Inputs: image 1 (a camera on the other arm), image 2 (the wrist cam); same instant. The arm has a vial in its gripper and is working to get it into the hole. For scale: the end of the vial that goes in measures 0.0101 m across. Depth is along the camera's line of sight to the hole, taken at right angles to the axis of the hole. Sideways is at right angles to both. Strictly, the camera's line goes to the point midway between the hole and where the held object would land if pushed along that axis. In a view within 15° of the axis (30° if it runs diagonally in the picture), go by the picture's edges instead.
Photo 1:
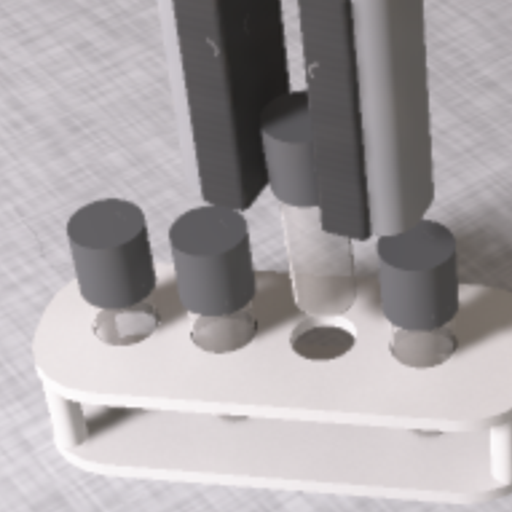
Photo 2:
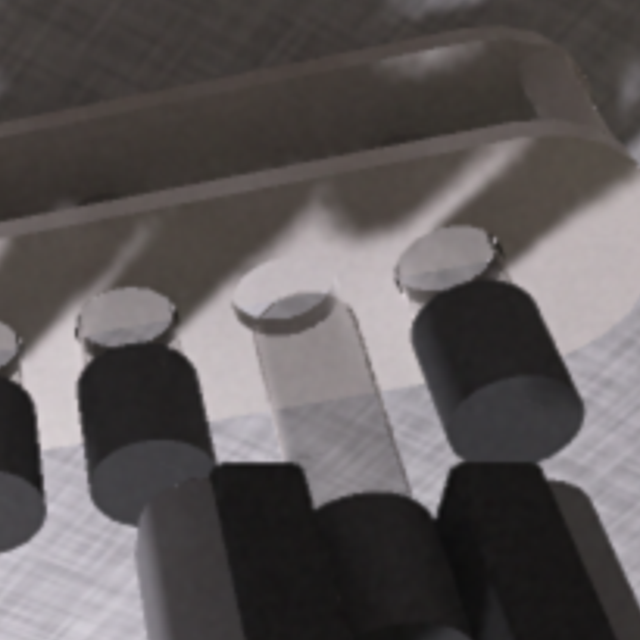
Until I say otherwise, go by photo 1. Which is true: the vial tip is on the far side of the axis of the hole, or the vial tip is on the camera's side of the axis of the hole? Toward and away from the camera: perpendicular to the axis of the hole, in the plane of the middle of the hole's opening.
far side

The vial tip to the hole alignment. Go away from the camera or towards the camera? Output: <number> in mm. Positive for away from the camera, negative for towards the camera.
-2.0

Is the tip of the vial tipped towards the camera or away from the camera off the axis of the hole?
away

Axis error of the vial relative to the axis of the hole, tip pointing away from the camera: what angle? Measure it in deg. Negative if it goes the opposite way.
2
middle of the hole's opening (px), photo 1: [323, 337]
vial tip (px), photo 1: [326, 297]
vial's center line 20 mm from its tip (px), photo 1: [313, 205]
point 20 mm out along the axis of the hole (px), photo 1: [312, 243]
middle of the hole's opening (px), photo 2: [285, 297]
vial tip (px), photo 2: [303, 324]
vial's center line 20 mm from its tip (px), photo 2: [349, 489]
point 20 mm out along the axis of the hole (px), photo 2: [329, 445]
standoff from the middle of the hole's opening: 6.5 mm
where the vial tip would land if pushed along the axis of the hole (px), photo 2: [289, 279]
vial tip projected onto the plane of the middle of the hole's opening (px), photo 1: [330, 327]

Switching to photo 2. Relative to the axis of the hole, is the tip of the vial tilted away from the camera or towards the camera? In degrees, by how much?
2° towards

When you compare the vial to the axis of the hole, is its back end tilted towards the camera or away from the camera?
away
